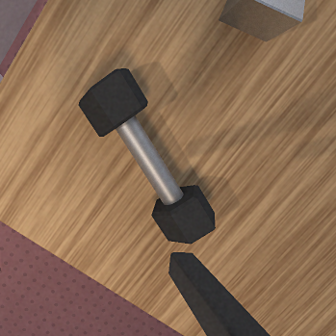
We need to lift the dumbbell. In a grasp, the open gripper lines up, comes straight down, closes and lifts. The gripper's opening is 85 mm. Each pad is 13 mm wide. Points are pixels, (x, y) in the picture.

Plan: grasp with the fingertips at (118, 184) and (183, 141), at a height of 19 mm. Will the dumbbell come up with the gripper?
Yes
